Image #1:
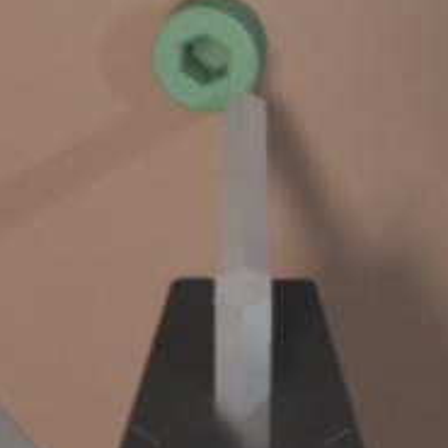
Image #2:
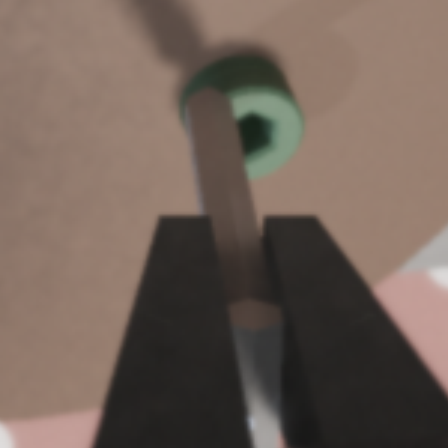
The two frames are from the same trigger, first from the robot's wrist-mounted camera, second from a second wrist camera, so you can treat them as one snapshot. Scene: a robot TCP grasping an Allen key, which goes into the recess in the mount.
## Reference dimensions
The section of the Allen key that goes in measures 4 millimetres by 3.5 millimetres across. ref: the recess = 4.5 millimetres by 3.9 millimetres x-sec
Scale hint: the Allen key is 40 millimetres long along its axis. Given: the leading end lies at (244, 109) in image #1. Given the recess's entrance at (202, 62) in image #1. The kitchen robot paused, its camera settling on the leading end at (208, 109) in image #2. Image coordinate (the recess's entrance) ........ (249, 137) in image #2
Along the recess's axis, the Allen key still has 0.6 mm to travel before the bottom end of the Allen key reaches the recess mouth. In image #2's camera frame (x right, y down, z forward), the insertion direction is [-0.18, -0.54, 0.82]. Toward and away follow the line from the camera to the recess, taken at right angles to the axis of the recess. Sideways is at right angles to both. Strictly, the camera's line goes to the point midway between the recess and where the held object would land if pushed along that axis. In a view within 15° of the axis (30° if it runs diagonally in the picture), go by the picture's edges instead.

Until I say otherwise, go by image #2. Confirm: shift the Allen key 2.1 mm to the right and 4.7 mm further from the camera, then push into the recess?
Not yet. Swing the Allen key's tail end 4° to the right and 17° further from the camera, pivoting on its leading end. Then make that move, and slide it straight in.
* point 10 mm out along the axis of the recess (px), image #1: (176, 105)
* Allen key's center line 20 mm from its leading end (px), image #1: (243, 263)
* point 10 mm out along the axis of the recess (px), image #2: (284, 215)
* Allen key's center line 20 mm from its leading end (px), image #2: (227, 217)
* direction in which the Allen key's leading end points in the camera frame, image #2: [0.00, -0.33, 0.94]
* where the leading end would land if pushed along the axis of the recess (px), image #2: (206, 105)
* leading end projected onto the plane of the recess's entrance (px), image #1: (246, 107)
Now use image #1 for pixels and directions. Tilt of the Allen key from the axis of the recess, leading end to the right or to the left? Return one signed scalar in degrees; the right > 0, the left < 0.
-15
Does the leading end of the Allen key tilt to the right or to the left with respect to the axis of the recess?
left
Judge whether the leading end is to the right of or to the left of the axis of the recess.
right
